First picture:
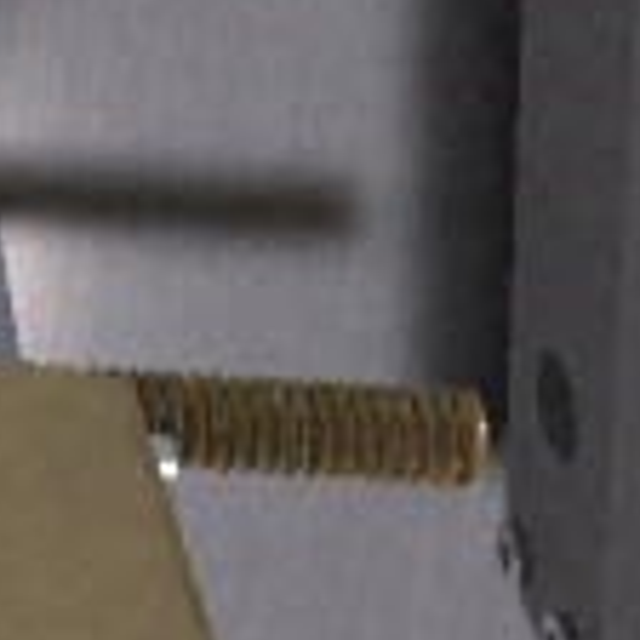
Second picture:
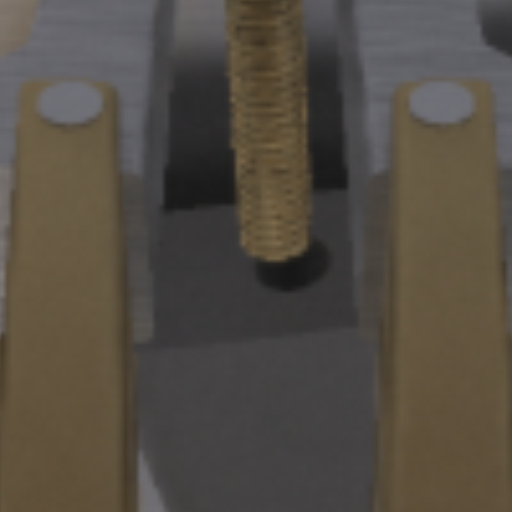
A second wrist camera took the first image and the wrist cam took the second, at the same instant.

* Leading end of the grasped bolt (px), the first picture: [473, 440]
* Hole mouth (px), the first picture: [556, 405]
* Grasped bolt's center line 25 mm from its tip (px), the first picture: [155, 418]
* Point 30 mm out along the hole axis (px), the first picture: [180, 432]
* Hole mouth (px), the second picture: [292, 262]
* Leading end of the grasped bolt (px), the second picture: [275, 238]
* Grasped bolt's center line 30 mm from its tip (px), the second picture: [265, 30]
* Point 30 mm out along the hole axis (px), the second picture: [242, 73]
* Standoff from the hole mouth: 0.0075 m
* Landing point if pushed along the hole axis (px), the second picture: [287, 281]
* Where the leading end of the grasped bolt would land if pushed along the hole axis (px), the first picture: [569, 433]

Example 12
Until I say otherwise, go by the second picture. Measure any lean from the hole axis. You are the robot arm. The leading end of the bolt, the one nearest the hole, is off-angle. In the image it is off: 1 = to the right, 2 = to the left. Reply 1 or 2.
2

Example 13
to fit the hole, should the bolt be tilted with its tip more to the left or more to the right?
right

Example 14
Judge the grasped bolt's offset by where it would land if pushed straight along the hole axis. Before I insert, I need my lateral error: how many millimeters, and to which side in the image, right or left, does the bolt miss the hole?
1.1 mm, left

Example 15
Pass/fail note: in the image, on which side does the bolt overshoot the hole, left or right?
Left

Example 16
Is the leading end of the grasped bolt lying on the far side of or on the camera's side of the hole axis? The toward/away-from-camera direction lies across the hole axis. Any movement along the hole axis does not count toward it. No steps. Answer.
Camera's side

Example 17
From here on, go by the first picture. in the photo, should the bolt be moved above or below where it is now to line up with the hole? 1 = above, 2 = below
1
